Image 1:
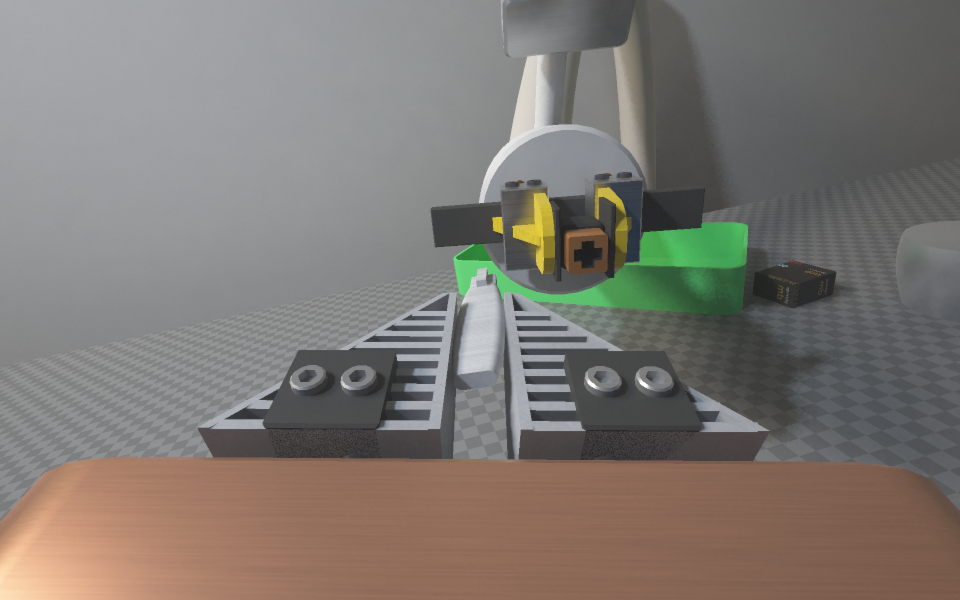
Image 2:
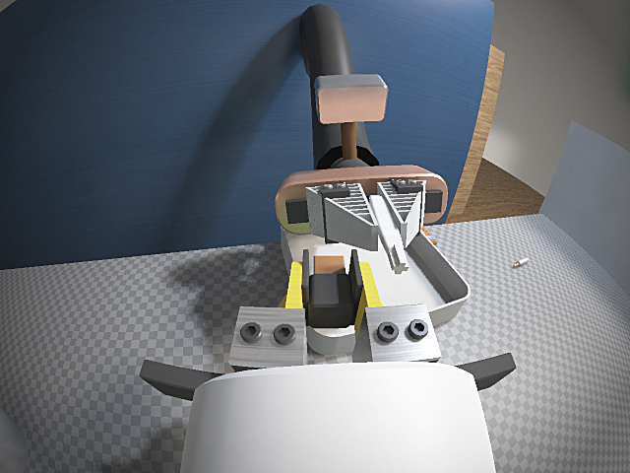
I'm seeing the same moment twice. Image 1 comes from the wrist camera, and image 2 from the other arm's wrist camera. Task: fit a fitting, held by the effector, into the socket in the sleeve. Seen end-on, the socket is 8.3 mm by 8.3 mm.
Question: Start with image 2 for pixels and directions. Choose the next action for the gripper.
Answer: Turn the fitting 6 degrees clockwise, as seen from its rear end. Shift the fitting 28.7 mm left and 13.1 mm closer to the camera. Then push it straight in.
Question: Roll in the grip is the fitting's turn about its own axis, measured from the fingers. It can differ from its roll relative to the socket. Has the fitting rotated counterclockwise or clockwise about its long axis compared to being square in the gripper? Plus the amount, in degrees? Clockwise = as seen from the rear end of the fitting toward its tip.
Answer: 10 degrees counterclockwise
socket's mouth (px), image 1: (588, 254)
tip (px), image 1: (484, 279)
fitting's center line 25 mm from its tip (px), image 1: (481, 310)
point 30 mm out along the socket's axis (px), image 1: (612, 287)
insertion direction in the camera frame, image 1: [0.05, -0.36, 0.93]
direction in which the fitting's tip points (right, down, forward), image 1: [0.05, -0.36, 0.93]
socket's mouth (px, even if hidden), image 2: (328, 266)
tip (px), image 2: (400, 268)
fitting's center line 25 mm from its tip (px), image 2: (388, 232)
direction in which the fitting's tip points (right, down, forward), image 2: [0.00, 0.63, -0.78]
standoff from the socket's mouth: 2.4 mm
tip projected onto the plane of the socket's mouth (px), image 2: (402, 273)
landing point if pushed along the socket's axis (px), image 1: (484, 277)
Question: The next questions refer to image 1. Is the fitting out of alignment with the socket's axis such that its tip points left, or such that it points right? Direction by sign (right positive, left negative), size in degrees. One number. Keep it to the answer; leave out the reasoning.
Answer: 0
